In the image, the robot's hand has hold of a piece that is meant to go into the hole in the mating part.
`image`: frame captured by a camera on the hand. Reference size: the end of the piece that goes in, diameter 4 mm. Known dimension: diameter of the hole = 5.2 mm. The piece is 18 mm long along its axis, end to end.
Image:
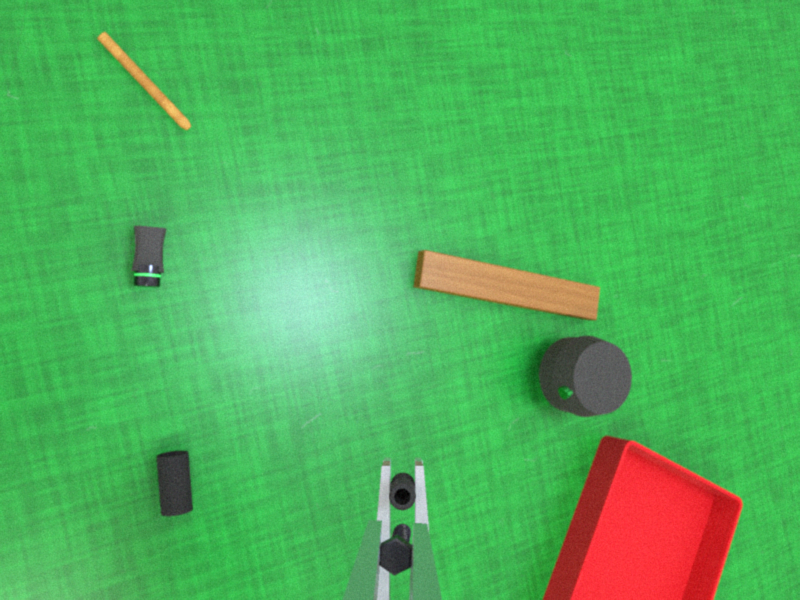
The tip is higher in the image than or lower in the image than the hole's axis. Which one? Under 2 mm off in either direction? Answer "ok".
higher
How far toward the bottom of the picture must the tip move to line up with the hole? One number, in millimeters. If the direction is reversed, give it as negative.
5.1
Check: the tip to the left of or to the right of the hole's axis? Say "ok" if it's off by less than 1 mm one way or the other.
ok
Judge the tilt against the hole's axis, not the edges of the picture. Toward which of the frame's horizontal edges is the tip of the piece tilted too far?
Toward the top edge
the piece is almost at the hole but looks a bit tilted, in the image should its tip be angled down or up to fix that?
its tip should be angled down.
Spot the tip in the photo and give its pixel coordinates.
(402, 532)
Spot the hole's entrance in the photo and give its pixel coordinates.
(402, 496)
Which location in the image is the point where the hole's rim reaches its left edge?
(394, 496)
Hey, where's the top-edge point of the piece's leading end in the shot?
(402, 523)
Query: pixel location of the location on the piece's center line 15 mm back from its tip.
(396, 552)
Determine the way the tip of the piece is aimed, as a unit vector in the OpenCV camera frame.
[0.08, 0.07, 0.99]
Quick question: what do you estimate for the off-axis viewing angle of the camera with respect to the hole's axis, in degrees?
10°
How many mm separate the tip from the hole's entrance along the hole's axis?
Can't tell exactly from nearly end-on: about 60 to 84 mm. A side view would settle it.
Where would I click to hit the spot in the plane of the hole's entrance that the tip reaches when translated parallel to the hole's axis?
(403, 480)
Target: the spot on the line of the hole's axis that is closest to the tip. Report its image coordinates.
(400, 556)
